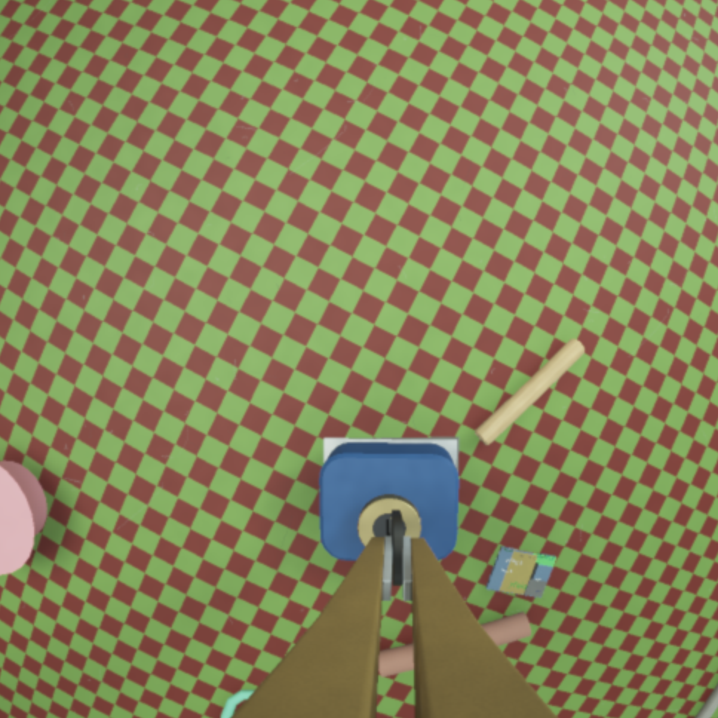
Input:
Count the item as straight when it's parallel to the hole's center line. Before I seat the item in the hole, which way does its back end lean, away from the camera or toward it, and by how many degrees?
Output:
Toward the camera, by 7 degrees.
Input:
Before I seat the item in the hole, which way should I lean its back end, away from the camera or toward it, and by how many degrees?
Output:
Away from the camera, by 7 degrees.
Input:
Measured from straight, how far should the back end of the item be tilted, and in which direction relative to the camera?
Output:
7°, away from the camera
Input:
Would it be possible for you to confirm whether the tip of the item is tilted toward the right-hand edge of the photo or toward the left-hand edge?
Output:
It is tilted toward the left-hand edge.
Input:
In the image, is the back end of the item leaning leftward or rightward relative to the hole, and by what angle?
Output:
Rightward, 3°
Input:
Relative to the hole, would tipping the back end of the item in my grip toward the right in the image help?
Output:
No
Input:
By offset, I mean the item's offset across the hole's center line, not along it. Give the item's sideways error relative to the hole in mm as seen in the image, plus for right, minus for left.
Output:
+1.0 mm
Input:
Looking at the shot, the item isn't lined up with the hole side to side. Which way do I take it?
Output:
Left
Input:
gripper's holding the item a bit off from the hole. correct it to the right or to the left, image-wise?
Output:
to the left
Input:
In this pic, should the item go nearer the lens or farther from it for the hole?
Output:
Farther
